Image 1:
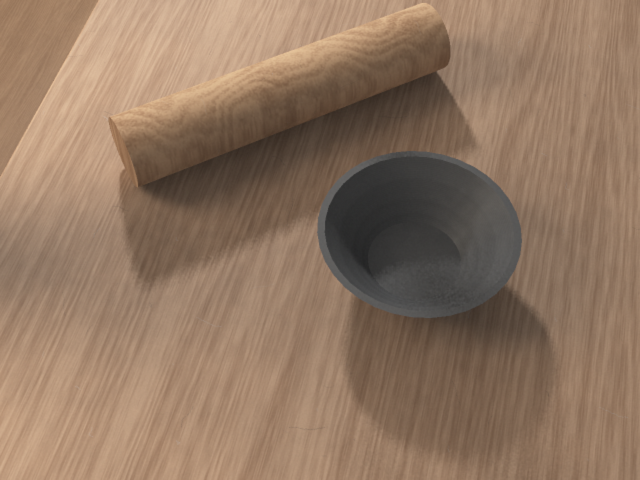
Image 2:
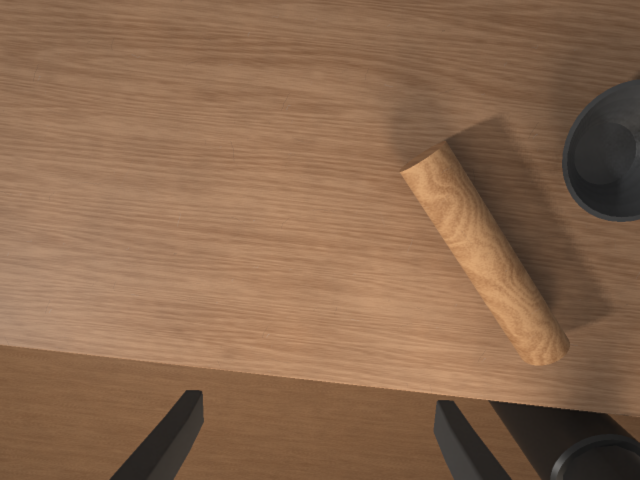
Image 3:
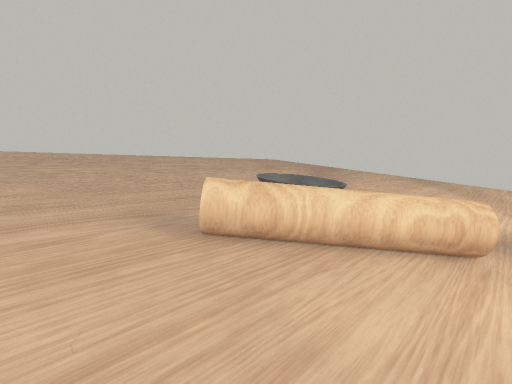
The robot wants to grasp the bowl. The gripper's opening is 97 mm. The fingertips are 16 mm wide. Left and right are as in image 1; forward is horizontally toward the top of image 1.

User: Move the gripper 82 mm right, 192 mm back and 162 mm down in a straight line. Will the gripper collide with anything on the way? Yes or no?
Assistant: Yes
